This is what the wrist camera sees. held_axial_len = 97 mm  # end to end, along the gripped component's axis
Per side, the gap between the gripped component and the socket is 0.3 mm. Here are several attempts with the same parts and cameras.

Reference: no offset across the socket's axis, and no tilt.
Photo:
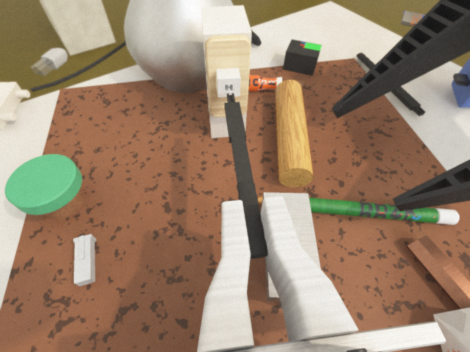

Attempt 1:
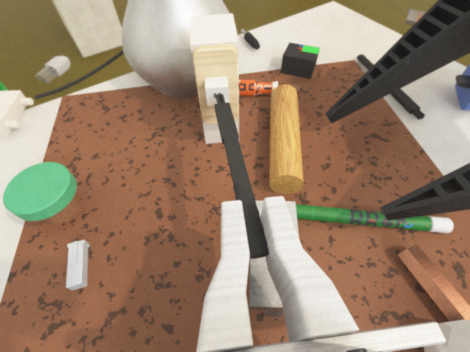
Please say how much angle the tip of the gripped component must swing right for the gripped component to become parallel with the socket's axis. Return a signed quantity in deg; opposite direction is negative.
6
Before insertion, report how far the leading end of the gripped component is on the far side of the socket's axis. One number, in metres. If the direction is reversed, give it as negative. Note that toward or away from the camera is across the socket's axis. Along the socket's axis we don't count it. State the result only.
-0.004
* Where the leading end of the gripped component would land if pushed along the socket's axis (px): [219, 90]
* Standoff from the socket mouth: 0.006 m

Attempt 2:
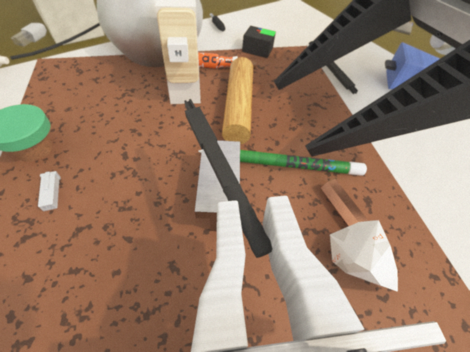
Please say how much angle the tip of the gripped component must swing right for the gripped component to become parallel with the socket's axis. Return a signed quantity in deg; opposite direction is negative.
17
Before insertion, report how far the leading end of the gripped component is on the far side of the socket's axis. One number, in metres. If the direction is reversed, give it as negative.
-0.007
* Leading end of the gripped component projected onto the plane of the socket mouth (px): [186, 44]
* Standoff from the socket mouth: 0.063 m

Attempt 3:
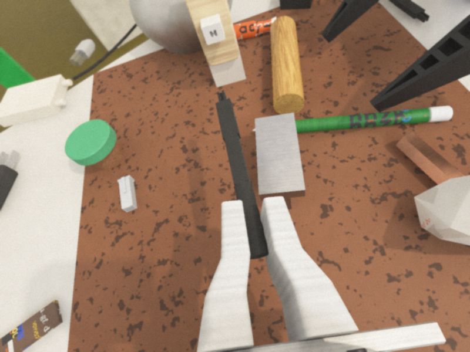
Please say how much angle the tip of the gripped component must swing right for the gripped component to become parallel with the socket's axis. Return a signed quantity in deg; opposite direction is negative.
3
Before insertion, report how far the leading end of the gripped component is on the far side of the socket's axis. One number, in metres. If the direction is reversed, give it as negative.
0.000
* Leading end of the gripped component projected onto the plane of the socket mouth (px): [211, 34]
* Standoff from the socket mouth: 0.060 m

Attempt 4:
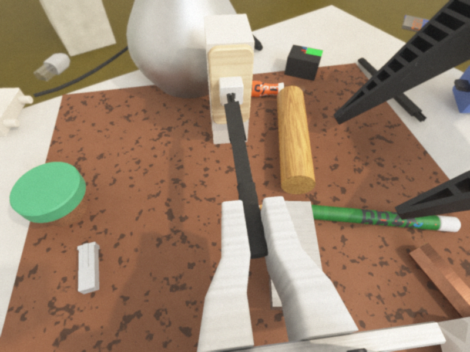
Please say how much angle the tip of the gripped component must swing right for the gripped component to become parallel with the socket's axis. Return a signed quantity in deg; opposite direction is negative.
0
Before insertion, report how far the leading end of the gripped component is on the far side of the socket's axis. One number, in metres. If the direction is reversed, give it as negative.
-0.004
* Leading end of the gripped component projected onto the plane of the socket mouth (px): [229, 91]
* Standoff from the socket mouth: 0.004 m

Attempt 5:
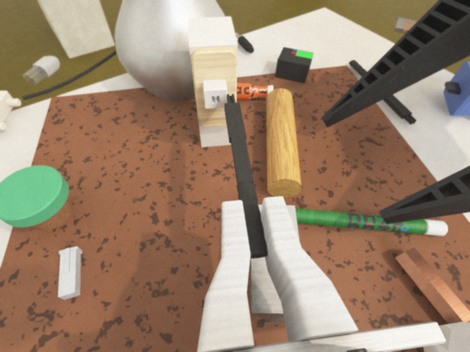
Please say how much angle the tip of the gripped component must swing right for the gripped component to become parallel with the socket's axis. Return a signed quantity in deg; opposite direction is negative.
0
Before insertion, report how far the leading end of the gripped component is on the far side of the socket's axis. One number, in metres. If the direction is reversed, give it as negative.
-0.003
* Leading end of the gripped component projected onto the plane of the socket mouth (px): [229, 93]
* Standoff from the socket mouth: 0.003 m

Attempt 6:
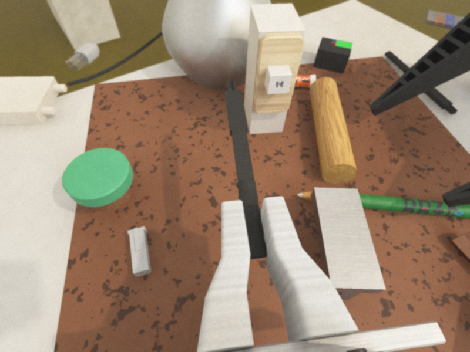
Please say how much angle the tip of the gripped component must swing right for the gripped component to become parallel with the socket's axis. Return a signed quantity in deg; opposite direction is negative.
-2
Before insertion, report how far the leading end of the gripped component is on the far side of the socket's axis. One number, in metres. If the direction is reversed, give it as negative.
-0.019
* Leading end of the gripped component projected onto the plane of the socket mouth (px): [229, 73]
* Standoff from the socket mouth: 0.009 m

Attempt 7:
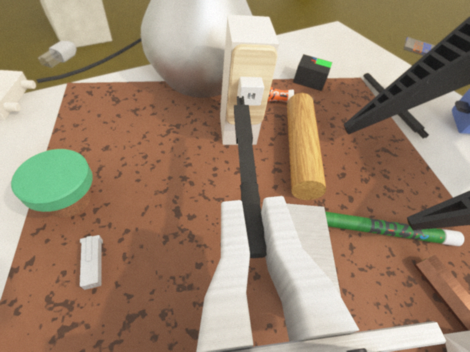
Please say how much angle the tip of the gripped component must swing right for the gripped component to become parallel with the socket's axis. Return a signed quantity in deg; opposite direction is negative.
-2
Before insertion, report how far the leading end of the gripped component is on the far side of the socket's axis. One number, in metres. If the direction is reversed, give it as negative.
-0.002
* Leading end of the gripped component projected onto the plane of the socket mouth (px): [239, 96]
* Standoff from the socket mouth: 0.002 m
